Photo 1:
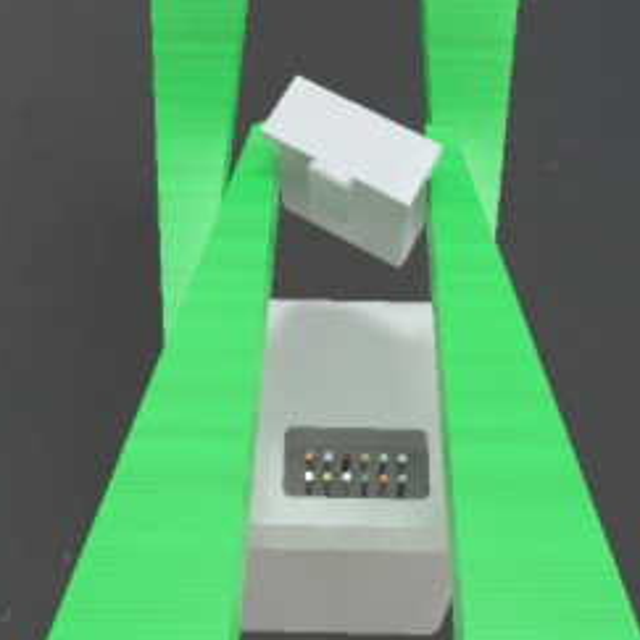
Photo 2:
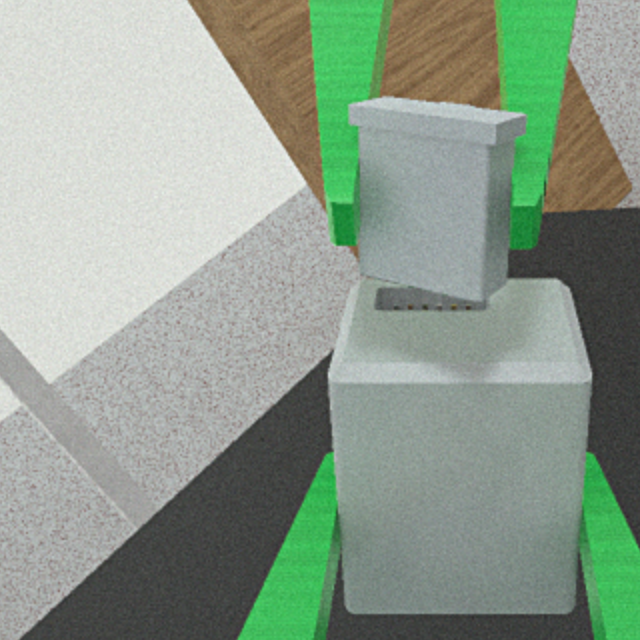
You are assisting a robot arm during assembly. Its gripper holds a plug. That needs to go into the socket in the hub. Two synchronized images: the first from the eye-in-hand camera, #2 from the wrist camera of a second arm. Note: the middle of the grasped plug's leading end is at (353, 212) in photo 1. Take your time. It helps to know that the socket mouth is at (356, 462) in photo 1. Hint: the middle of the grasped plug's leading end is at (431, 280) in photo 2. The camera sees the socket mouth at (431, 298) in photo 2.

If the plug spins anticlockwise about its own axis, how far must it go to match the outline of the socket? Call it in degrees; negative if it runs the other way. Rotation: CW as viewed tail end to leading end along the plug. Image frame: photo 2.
28
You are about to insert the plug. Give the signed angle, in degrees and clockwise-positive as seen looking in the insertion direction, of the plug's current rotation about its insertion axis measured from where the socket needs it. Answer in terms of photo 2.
+28°
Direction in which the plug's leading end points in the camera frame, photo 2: [-0.04, 0.94, 0.33]
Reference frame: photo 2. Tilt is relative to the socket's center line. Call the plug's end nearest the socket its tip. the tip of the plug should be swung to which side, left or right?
right
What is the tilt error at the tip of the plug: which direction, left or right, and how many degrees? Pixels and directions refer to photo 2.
Left, 2°
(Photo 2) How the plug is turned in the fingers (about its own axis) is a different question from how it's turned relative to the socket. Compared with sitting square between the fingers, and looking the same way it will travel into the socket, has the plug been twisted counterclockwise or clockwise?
clockwise
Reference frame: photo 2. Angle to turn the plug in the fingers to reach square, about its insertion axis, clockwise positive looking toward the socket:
-28°
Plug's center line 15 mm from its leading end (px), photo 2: (436, 141)
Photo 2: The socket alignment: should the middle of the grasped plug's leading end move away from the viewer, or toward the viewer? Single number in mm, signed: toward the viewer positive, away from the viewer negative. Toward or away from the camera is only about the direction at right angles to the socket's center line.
-21.7
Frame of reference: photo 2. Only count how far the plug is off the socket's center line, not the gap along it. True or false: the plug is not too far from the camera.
True
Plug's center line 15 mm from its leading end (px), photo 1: (351, 152)
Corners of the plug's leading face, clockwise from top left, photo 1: (310, 158), (427, 218), (400, 270), (280, 206)
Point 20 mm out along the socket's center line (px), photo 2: (429, 158)
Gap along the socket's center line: 13.4 mm
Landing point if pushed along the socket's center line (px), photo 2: (433, 386)
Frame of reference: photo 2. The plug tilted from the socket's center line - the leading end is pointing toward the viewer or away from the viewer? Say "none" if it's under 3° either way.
Toward
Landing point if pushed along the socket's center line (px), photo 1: (350, 267)
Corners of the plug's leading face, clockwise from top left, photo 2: (356, 275), (389, 259), (508, 285), (480, 305)
